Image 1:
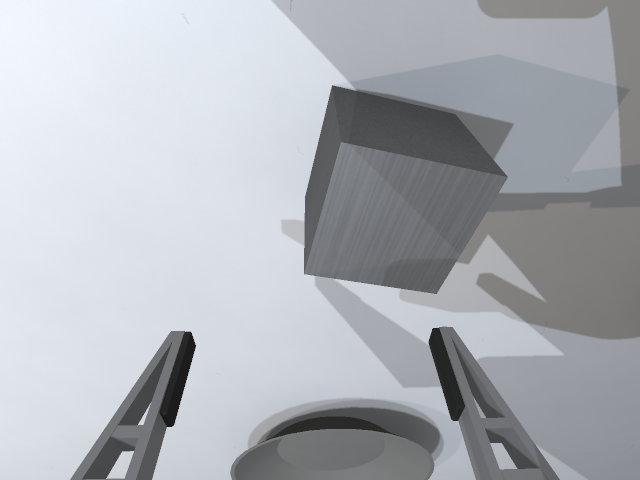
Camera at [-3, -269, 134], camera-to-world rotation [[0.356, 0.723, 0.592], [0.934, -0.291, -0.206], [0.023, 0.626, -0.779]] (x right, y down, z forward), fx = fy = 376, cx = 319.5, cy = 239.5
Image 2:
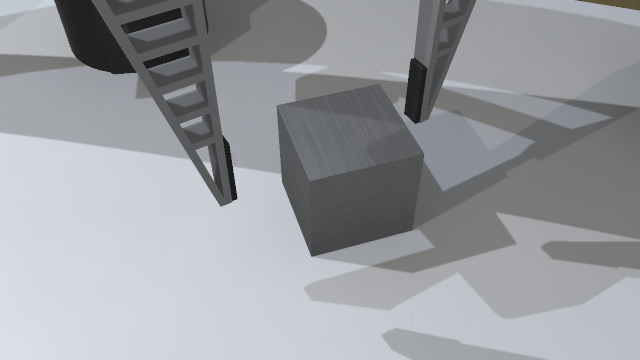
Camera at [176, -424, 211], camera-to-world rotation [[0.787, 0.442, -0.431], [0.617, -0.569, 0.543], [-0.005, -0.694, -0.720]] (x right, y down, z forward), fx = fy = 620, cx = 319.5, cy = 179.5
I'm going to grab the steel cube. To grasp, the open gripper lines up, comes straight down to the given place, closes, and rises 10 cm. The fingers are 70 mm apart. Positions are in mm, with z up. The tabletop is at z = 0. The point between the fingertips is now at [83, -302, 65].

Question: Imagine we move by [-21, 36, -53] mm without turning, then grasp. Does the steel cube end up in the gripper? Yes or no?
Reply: Yes

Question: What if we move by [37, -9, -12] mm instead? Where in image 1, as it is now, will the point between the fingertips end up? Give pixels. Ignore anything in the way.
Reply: [326, 369]

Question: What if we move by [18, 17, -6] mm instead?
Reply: [380, 339]

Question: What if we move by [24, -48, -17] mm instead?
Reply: [222, 362]

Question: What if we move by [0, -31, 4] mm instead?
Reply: [219, 370]
